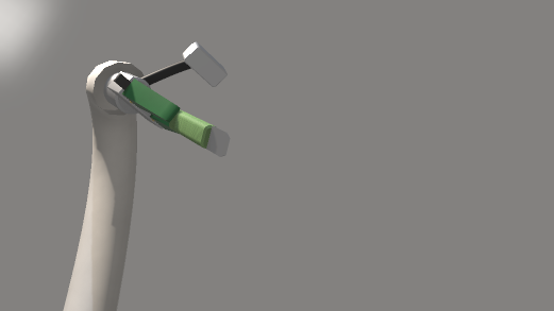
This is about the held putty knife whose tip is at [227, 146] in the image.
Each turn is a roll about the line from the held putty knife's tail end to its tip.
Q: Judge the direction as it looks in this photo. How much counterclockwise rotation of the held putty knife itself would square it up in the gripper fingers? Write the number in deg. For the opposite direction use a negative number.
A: -27
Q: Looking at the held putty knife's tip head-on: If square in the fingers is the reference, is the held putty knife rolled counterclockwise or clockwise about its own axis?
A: counterclockwise
